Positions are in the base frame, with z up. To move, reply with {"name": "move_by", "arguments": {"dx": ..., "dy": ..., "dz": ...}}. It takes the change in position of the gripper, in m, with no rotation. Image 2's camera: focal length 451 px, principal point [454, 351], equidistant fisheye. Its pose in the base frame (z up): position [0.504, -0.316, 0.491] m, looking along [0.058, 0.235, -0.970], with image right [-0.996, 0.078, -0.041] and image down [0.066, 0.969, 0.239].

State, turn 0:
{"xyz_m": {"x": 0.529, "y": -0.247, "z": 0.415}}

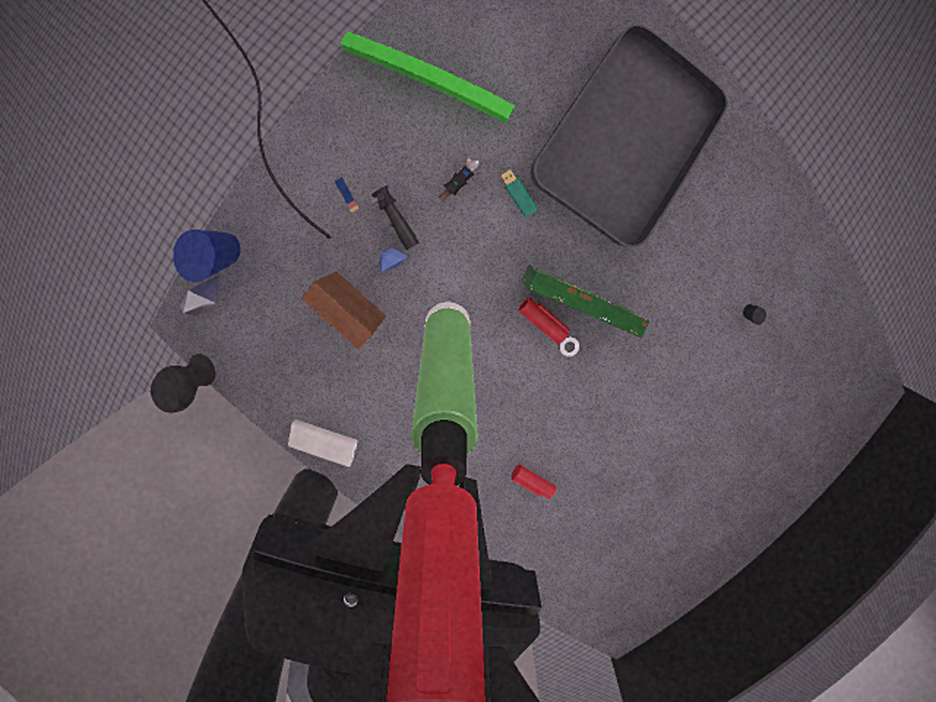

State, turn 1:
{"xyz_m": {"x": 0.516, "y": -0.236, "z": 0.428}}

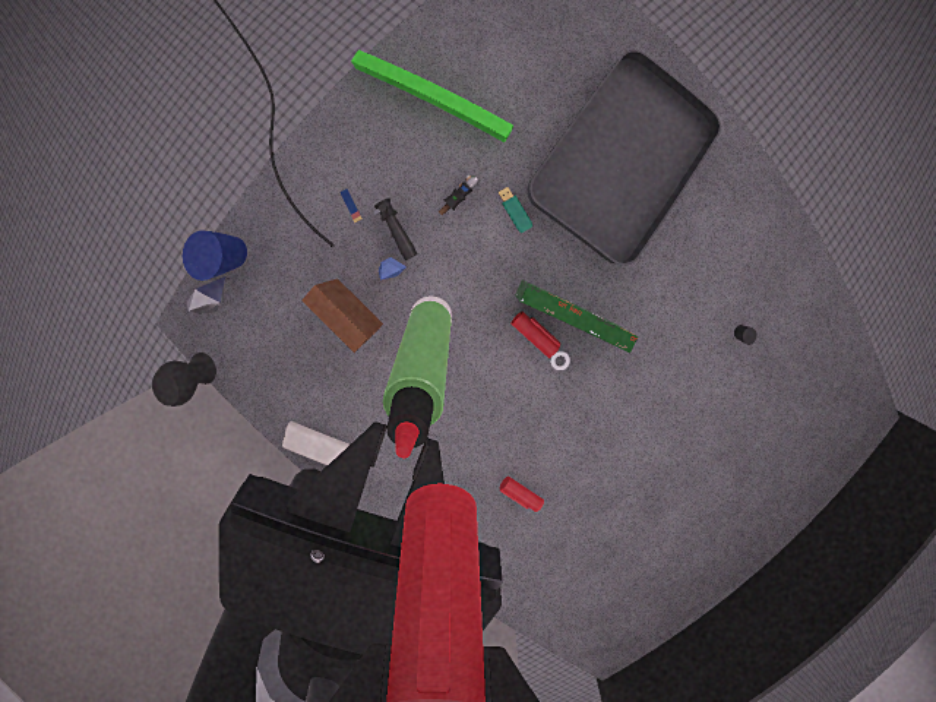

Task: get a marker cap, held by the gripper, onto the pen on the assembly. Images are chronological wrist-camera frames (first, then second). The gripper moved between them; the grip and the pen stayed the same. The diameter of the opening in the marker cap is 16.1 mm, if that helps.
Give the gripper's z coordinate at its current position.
0.428
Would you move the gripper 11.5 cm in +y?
{"name": "move_by", "arguments": {"dx": 0.000, "dy": 0.115, "dz": 0.000}}
